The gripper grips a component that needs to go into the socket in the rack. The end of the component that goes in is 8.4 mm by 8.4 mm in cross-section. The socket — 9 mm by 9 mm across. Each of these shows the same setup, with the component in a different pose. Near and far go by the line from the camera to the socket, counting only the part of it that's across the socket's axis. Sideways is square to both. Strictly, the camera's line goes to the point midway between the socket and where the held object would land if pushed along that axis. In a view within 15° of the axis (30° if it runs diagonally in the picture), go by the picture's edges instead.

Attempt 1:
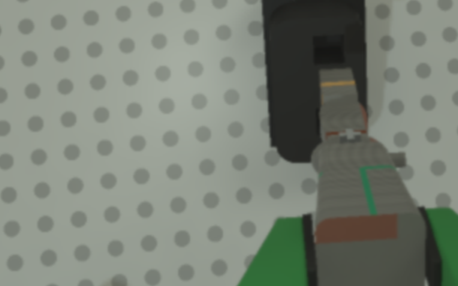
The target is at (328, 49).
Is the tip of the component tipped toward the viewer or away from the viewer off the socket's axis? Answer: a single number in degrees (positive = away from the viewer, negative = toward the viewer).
0
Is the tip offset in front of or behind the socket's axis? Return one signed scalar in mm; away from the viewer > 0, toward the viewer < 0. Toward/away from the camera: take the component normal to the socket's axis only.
0.0
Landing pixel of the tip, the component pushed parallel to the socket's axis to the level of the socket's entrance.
(328, 49)

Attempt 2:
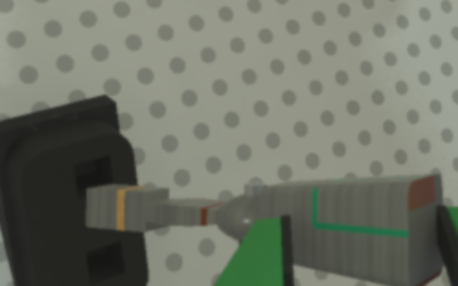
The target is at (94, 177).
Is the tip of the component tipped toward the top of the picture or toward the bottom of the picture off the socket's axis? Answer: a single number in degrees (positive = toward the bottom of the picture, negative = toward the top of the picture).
8
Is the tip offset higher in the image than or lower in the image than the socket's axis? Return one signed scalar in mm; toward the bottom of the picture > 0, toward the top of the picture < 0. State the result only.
0.7
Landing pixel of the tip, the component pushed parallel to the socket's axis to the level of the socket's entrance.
(78, 183)

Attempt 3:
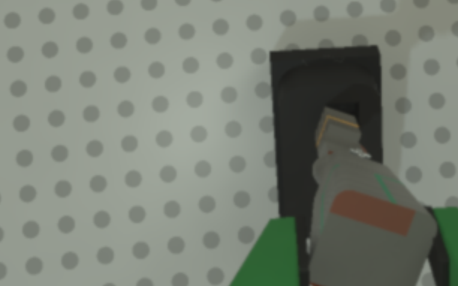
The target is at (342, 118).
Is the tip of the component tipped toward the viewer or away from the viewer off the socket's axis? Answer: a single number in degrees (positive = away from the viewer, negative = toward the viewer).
9
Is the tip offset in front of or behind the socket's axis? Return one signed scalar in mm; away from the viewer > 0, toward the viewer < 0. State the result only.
0.5
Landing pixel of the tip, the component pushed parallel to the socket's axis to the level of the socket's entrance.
(333, 122)

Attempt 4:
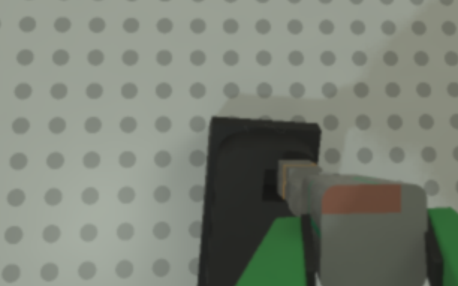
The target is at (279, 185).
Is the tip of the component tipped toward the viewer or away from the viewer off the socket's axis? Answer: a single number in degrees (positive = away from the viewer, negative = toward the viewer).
9
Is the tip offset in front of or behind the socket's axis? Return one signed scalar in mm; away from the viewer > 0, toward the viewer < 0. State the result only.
-3.1
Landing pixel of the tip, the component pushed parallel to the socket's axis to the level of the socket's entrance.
(291, 170)

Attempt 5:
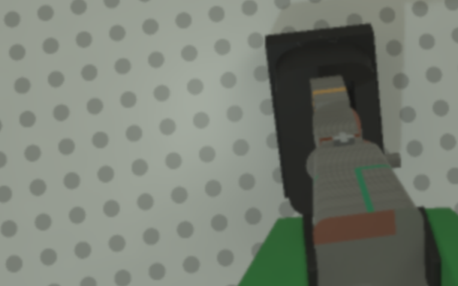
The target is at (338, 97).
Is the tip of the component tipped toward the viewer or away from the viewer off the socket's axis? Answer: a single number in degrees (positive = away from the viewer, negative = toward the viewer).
2
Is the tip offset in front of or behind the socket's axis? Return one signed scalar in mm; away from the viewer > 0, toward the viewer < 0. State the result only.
-5.5
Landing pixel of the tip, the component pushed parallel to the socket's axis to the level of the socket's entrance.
(325, 81)

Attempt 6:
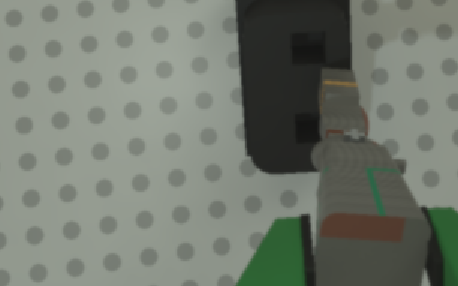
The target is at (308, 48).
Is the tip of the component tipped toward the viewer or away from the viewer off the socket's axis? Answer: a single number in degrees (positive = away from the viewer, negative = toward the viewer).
0
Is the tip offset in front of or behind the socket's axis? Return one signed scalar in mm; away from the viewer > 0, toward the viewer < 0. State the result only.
10.7
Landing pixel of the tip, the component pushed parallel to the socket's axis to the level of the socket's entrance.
(335, 81)

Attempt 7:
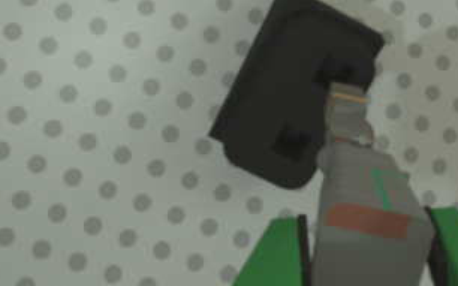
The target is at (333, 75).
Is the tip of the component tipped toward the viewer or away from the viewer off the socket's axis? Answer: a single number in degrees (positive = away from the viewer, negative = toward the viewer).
2
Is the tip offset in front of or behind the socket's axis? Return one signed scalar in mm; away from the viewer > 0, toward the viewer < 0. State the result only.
3.6
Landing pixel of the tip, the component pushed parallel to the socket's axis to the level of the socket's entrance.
(339, 86)

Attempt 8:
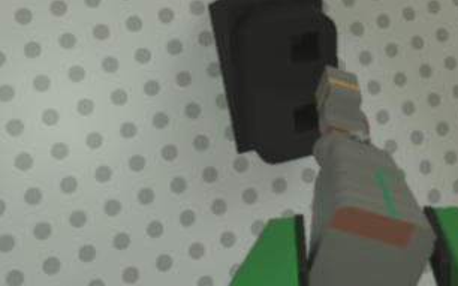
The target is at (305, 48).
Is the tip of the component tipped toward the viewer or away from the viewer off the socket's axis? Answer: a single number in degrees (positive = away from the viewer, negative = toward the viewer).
14
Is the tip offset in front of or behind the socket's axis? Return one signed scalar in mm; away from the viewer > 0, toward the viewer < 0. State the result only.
-4.7
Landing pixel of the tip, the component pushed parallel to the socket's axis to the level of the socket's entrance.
(291, 43)
